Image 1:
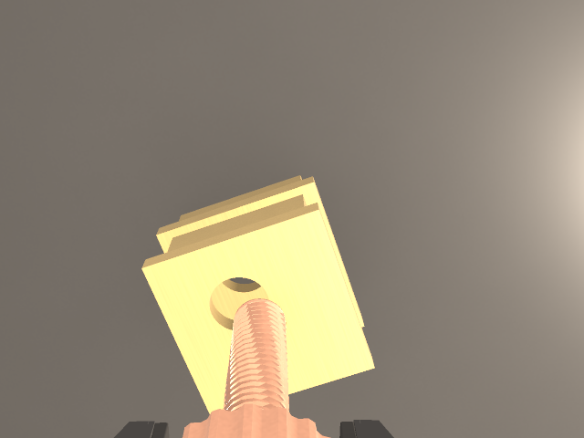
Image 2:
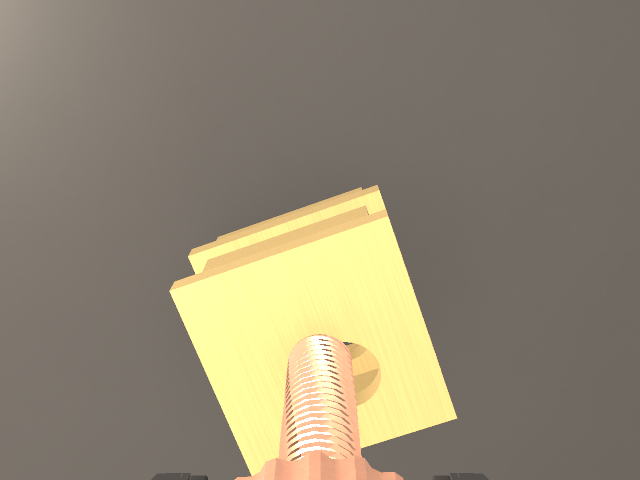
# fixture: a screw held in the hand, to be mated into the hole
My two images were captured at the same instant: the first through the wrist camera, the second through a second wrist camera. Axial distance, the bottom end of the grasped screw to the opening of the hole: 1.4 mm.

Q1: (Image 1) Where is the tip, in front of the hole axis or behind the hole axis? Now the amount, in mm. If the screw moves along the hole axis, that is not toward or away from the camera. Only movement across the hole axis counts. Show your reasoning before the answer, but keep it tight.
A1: Image 1: tip at (259, 320), hole at (239, 304)
Image 2: tip at (319, 362), hole at (344, 375)
Let g be the gap along the axis, d the offset away from image 1's camera, and s the offset to the right in image 1
s ≈ 4.8 mm
In image 1 it looks 3.2 mm out along the axis: 0.47 g + 0.88 d - 0.03 s = 3.2
In image 2 it looks -2.6 mm out along the axis: 0.46 g - 0.88 d - 0.13 s = -2.6
Solving: g = 1.5 mm, d = 3.0 mm
Answer: 3.0 mm behind
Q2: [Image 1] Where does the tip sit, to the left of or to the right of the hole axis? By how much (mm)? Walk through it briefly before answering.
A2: Tip at (259, 320), hole at (239, 304)
Gap along the axis ≈ 1.4 mm
Pushed straight in, it lands at (259, 317)
Its miss has a component of 21.2 px to the right
Scale that way ≈ 4.44 px/mm
Offset = 21.2 / 4.44 = 4.8 mm
Answer: 4.8 mm right
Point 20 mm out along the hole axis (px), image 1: (234, 352)
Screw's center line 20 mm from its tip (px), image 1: (257, 370)
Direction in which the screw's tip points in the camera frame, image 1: [-0.02, -0.35, 0.94]
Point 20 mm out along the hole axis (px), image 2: (348, 434)
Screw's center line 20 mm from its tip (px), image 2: (319, 420)
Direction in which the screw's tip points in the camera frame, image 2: [0.00, -0.29, 0.96]
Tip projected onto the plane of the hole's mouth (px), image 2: (319, 359)
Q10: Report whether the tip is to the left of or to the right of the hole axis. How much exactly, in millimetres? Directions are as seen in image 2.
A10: 4.4 mm left
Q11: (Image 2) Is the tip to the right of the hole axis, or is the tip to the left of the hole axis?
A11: Left
